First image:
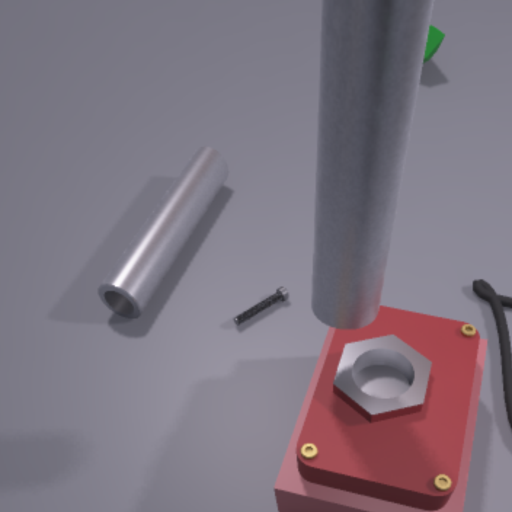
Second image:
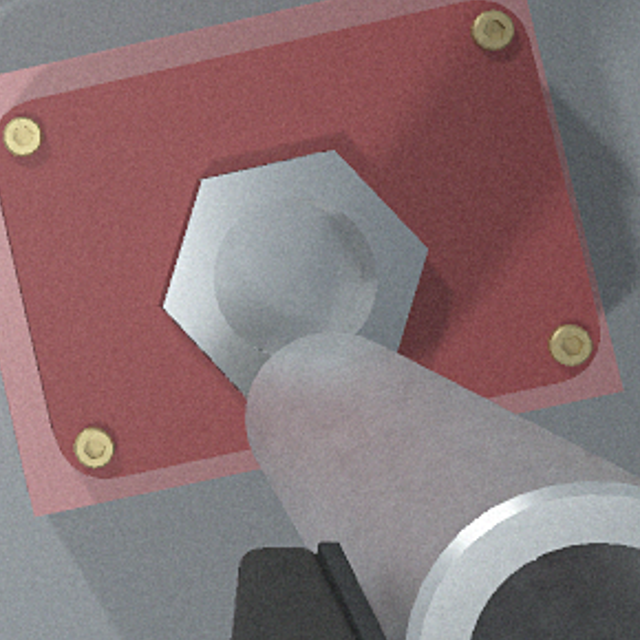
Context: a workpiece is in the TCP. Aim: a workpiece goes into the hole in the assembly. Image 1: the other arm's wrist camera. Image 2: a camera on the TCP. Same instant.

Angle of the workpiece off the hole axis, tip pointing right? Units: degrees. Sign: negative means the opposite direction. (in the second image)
5

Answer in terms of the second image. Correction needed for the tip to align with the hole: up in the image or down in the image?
up

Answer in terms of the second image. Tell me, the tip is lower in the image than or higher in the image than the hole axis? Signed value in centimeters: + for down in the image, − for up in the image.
1.82
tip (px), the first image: [345, 305]
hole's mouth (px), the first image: [383, 372]
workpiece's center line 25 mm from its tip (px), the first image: [351, 243]
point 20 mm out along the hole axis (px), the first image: [389, 338]
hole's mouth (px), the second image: [295, 278]
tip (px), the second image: [335, 420]
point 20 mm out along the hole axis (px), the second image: [323, 284]
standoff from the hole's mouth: 2.72 cm
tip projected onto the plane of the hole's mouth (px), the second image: [295, 397]
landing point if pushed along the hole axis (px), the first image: [342, 355]

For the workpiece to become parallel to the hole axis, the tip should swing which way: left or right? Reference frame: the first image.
right
